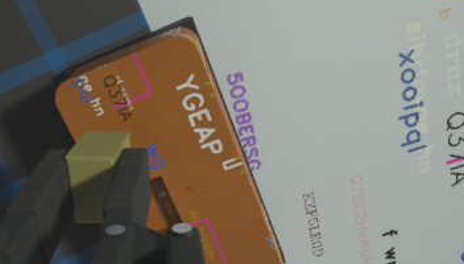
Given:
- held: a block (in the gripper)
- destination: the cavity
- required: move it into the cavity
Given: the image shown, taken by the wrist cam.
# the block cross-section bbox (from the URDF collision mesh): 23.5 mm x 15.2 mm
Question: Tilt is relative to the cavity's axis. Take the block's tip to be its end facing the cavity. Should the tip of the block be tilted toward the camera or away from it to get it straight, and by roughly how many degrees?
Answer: Away from the camera, 4°

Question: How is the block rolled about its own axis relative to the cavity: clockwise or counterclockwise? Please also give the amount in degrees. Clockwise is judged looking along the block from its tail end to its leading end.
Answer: 20° clockwise

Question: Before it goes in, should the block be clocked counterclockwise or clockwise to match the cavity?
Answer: counterclockwise

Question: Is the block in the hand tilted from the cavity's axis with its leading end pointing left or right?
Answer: right

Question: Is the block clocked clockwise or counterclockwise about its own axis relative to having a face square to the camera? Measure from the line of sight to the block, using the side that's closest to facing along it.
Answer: counterclockwise

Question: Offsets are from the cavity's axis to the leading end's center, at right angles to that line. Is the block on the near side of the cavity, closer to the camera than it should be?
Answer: Yes

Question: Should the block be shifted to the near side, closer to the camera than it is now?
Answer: No

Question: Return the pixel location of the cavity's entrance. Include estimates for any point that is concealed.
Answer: (154, 209)

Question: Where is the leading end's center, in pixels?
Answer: (111, 161)

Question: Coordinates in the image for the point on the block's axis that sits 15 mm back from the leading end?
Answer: (100, 179)

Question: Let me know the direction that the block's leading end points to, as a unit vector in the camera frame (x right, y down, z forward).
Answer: [0.06, -0.44, 0.89]

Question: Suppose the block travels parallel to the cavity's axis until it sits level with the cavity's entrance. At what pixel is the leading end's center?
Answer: (120, 142)
